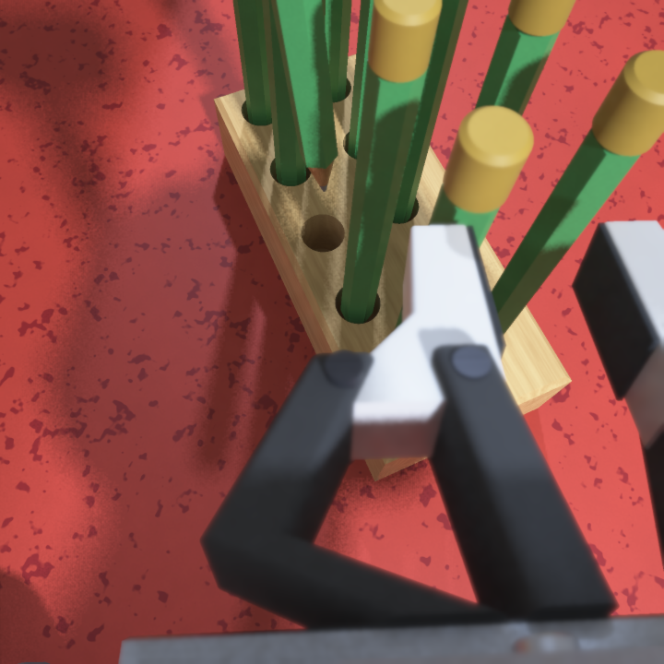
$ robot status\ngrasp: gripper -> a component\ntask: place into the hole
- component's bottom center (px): (324, 190)
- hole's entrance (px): (322, 232)
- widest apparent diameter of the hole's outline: 44 px
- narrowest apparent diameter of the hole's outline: 38 px
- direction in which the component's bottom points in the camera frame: [0.08, 0.38, 0.92]
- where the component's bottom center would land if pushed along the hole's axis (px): (322, 234)
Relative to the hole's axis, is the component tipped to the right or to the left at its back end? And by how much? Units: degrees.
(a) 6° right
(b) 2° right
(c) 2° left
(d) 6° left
d
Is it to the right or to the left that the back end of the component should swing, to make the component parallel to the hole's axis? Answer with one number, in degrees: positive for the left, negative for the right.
-6
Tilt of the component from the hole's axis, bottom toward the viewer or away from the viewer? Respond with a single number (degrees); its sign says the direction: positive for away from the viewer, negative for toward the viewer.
-1
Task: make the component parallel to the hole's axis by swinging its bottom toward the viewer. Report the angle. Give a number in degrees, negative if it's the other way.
-1
